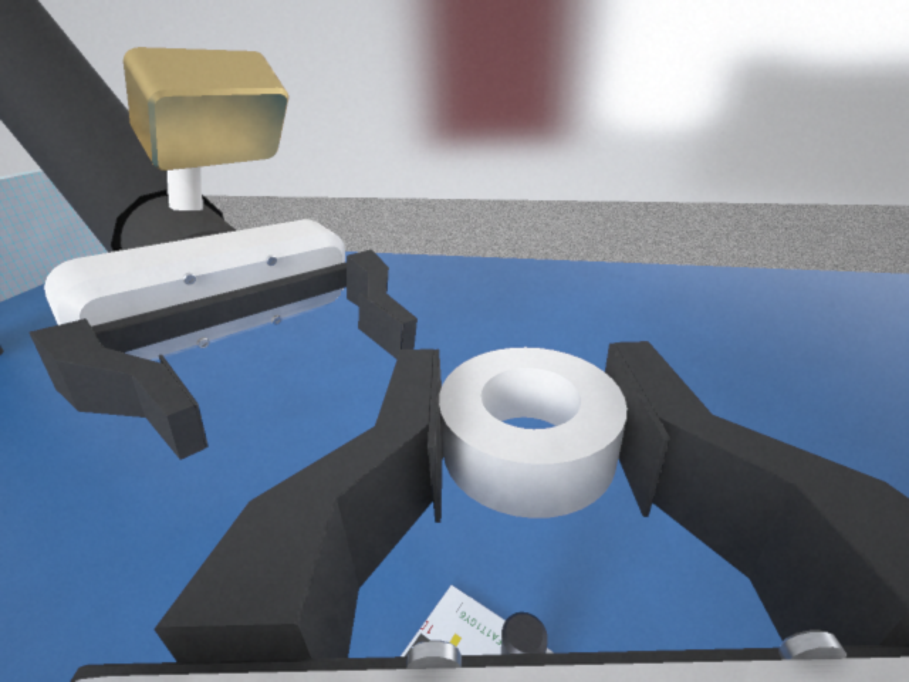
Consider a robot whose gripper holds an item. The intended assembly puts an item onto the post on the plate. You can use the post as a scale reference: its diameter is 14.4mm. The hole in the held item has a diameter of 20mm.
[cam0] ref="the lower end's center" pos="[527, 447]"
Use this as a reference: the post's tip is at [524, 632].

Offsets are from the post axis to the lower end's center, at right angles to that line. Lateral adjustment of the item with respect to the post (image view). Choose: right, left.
Right
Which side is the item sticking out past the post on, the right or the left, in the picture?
left
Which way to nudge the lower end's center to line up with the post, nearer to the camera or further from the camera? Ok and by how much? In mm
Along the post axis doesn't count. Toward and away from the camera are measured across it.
2.4 mm further
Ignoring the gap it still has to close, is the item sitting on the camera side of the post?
Yes
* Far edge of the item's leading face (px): [531, 395]
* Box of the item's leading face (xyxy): [442, 395, 615, 518]
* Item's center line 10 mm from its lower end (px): [529, 411]
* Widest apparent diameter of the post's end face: 39 px
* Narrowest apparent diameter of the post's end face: 35 px
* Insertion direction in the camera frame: [0.04, 0.86, 0.51]
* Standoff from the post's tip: 80.3 mm
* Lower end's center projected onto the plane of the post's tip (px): [516, 639]
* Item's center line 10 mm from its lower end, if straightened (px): [529, 411]
